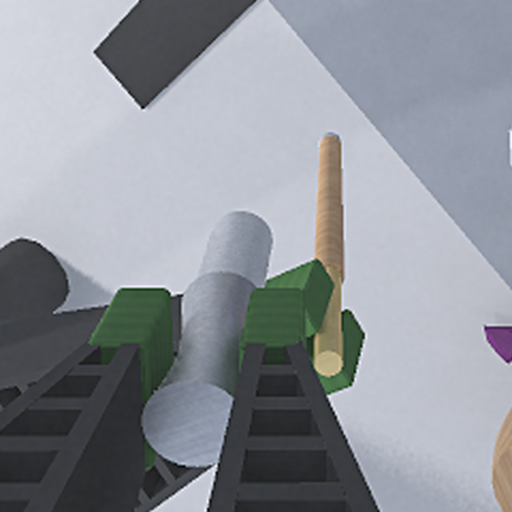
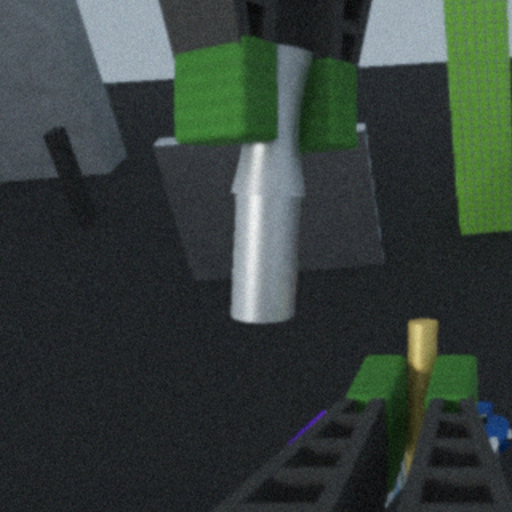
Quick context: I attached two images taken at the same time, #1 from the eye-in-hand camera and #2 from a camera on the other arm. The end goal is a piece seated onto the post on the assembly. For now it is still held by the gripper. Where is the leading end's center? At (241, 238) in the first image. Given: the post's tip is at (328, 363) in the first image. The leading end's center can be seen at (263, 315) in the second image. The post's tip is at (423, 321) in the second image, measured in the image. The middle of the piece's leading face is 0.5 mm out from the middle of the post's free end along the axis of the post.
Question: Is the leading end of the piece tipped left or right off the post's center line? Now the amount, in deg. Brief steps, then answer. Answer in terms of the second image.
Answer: Leading end at (263, 315)
30 mm back along its center line: (270, 155)
If it were straight, that would be at (266, 155)
The difference has a component of 5.4 px right
At about 5.72 px/mm, that's 5.4 / 5.72 = 0.9 mm
Its tail end leans asin(0.9 / 30) = 2° that way, so its leading end points left
Answer: left, 2°
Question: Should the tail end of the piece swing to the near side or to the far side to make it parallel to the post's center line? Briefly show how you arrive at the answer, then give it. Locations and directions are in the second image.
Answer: If it were straight, the piece would be seen about 80° from end-on
It's seen about 76° from end-on
Its tail end leans 80 - 76 = 4° to the near side, so its leading end points to the far side
Answer: far side
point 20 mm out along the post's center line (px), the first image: (327, 430)
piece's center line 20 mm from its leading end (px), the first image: (226, 298)
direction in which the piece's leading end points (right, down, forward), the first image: [0.01, -0.33, 0.95]
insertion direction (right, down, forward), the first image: [-0.01, -0.26, 0.96]
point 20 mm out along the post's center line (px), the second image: (425, 216)
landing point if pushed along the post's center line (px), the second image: (263, 318)
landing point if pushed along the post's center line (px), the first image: (242, 237)
